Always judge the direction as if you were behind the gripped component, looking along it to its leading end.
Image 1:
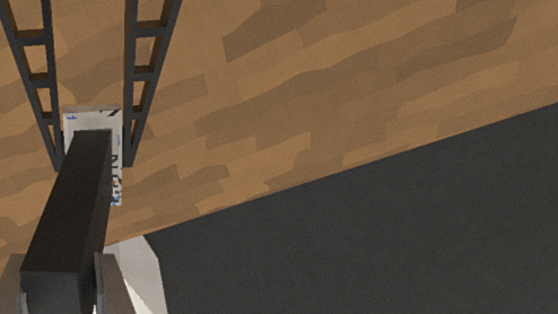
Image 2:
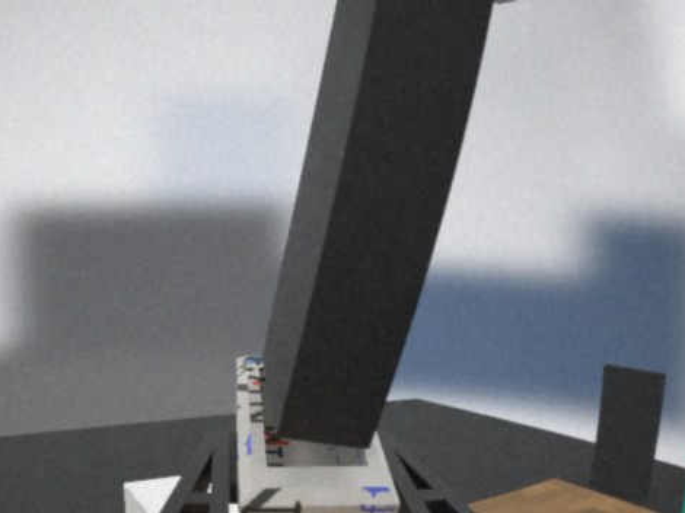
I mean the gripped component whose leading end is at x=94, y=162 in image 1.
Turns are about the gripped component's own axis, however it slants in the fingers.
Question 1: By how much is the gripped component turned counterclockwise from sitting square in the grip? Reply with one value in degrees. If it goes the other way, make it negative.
5
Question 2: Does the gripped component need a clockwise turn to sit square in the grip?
yes
